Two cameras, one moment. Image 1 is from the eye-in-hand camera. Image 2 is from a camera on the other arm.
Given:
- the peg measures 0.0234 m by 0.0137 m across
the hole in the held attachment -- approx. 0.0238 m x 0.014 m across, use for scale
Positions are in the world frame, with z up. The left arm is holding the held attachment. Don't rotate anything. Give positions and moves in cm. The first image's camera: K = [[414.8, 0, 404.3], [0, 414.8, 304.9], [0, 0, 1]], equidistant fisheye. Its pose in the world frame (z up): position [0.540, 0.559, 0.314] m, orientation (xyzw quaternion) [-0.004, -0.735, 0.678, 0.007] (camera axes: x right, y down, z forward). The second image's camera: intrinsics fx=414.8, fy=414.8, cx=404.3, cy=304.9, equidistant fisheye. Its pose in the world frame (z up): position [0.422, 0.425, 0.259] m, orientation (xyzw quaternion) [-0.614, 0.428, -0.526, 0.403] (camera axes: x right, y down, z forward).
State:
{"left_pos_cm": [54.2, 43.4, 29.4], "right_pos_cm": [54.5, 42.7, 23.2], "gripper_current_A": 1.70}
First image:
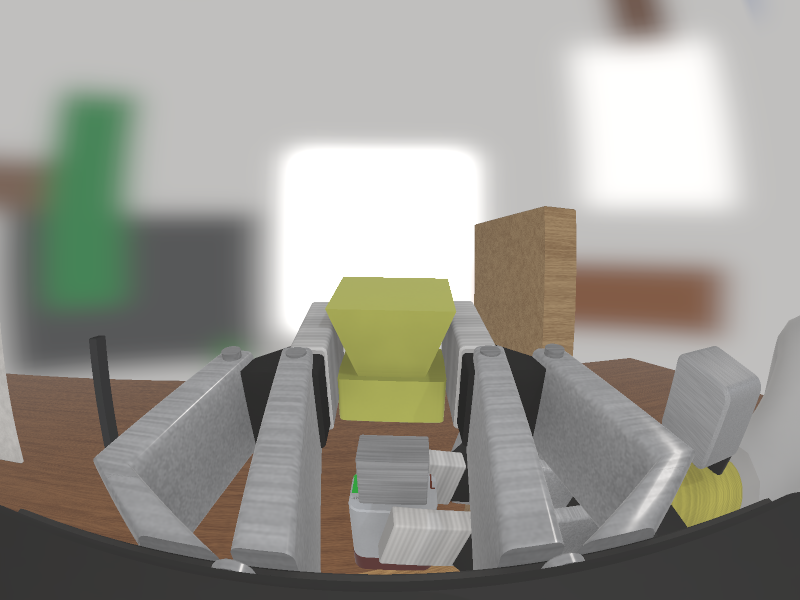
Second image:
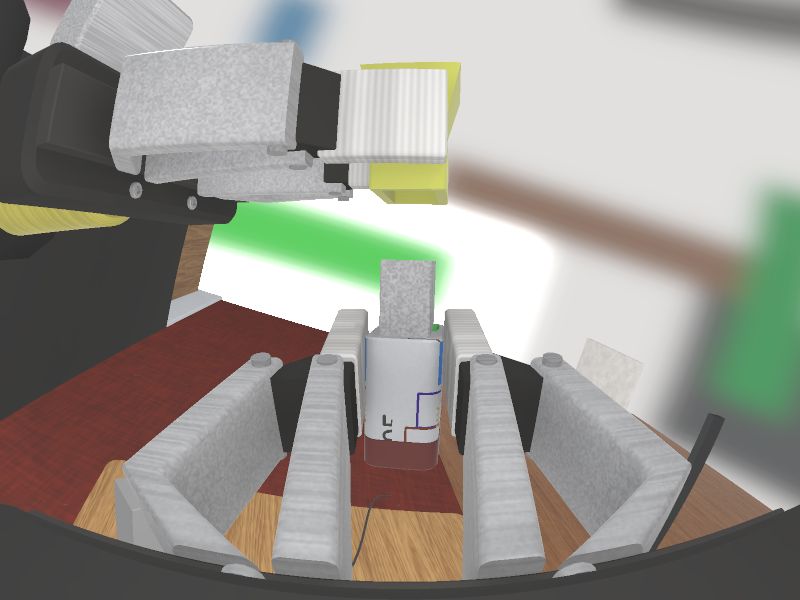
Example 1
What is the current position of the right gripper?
[54.5, 42.7, 23.2]
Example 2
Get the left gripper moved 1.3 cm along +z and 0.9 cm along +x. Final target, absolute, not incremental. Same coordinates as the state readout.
[55.1, 43.4, 30.7]
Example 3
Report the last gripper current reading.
1.70 A
